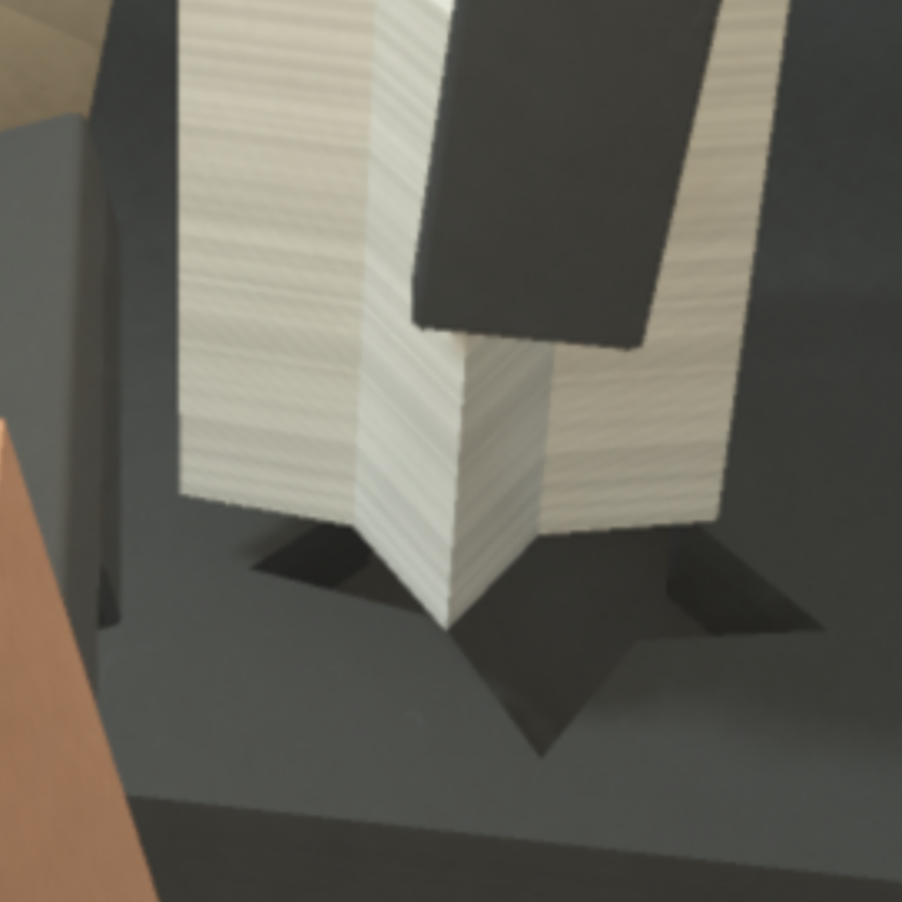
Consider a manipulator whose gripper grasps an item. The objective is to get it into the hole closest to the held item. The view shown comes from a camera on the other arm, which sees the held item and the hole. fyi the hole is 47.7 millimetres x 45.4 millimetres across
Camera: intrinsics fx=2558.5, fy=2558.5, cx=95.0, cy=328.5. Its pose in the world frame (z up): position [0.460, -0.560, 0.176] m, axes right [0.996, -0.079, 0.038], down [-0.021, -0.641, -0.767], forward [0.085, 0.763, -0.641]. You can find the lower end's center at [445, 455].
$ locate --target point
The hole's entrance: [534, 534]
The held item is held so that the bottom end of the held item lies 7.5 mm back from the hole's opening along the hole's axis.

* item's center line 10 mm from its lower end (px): [451, 355]
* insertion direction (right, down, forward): [-0.04, 0.77, 0.64]
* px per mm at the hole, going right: 12.0
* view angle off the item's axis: 54°
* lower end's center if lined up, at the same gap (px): [548, 469]
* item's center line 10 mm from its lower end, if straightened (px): [460, 364]
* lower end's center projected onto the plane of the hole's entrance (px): [433, 520]
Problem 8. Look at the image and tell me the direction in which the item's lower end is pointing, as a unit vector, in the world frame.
[0.05, -0.13, -0.99]
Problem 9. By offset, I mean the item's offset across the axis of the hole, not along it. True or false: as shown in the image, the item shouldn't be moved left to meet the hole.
True
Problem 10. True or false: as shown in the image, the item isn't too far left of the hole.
False
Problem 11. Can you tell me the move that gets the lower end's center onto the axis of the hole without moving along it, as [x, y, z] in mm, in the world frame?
[8.3, -1.9, 0.0]
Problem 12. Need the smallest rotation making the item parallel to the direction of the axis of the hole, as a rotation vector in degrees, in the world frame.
[7, 3, 0]
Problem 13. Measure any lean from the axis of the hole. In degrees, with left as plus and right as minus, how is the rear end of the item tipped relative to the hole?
+5°
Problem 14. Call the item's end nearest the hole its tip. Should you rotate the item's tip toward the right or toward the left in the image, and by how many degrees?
Toward the left, 5°
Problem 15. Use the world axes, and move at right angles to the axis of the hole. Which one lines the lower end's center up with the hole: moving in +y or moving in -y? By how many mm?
-y, 2 mm
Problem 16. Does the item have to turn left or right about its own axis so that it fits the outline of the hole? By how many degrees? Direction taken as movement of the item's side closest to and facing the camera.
0°
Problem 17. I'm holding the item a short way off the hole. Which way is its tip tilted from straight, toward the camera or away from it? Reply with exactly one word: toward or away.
toward
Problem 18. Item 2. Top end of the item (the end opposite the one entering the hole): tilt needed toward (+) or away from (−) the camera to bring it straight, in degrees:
6°
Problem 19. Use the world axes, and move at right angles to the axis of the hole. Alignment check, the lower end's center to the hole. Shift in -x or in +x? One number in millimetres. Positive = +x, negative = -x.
8
